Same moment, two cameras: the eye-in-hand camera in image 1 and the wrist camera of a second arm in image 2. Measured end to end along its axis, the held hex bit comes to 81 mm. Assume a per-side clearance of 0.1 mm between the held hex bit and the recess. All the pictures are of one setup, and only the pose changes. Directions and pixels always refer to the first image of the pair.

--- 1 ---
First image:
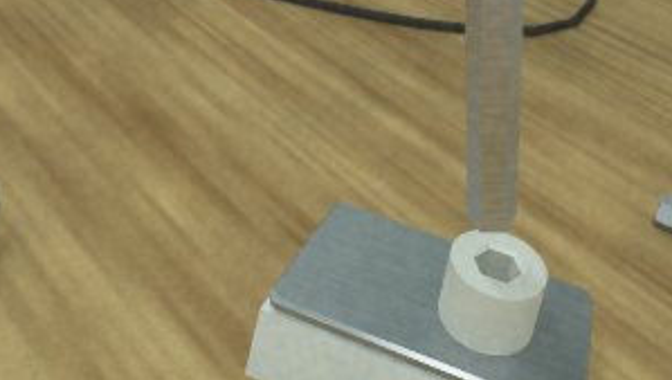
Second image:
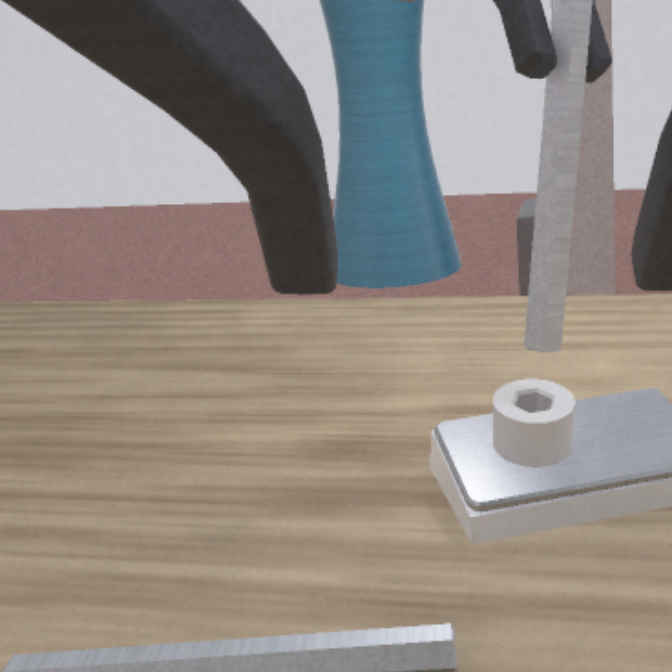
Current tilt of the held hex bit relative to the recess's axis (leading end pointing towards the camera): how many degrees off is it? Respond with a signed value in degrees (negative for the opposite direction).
-14.1
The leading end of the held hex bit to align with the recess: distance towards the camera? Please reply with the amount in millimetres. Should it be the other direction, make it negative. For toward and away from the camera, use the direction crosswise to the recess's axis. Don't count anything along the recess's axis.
-3.7
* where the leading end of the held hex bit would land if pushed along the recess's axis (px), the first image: (478, 268)

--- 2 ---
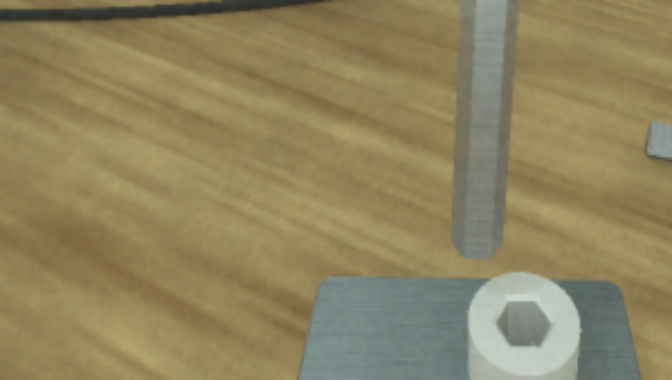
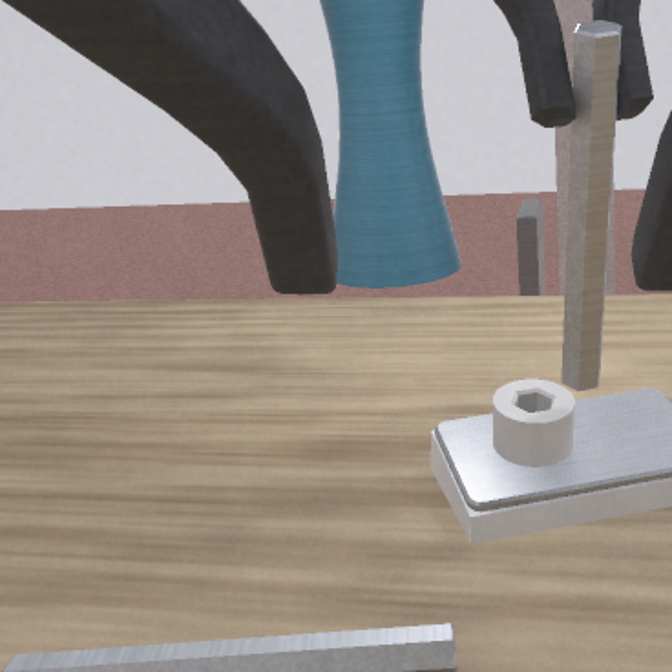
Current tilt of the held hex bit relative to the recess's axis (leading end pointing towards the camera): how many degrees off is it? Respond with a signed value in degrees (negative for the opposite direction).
6.2
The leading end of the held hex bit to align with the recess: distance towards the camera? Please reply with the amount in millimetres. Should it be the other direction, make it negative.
7.7
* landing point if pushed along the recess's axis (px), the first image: (476, 278)

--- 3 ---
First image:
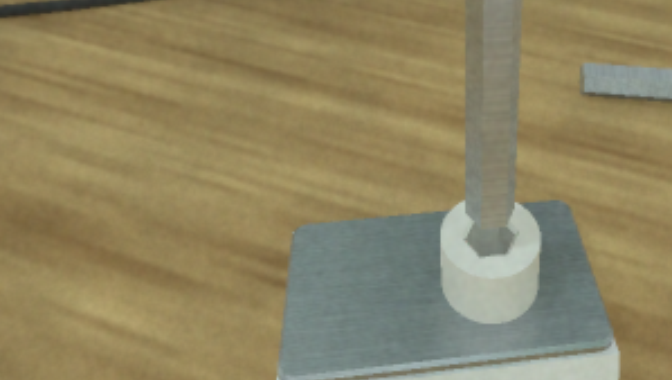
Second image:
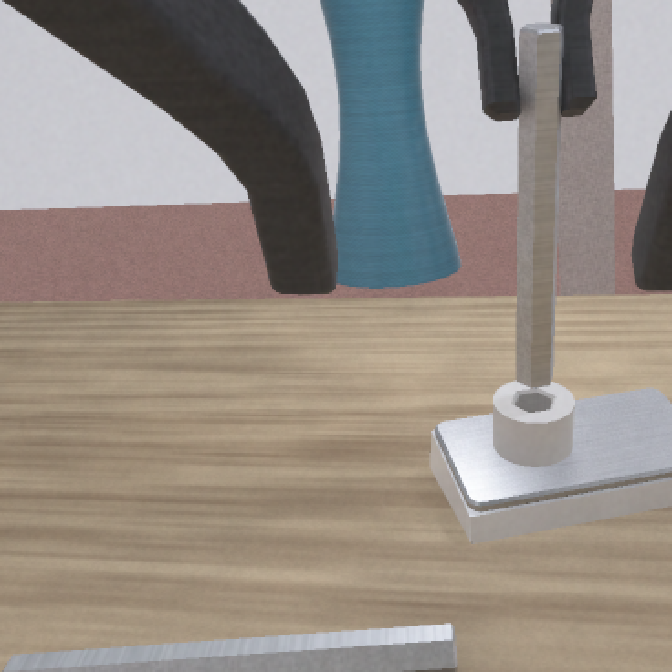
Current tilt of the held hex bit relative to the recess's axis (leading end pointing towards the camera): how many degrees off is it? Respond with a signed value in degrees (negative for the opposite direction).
-0.2
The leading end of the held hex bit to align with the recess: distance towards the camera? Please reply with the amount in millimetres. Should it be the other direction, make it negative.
0.0
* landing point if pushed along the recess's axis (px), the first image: (489, 234)
